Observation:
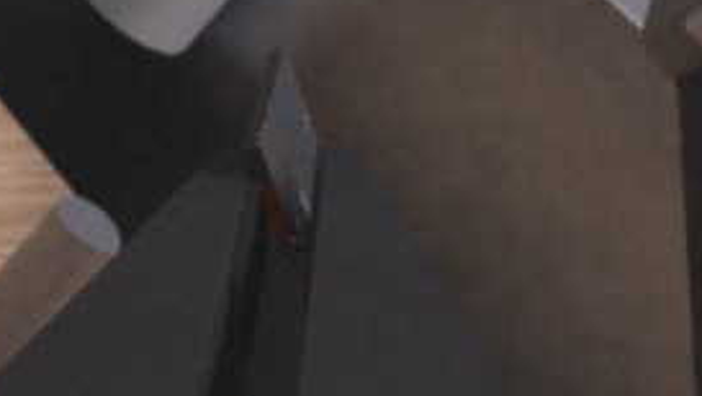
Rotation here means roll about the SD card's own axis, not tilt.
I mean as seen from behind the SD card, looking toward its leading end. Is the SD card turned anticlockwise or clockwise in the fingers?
Anticlockwise

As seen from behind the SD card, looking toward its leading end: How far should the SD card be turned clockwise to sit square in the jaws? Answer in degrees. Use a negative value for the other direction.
18

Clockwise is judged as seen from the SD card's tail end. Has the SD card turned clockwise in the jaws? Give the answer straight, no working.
No

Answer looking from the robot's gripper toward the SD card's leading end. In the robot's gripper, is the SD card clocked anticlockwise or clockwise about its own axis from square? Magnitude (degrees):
18 deg anticlockwise

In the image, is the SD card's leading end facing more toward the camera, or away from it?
Away
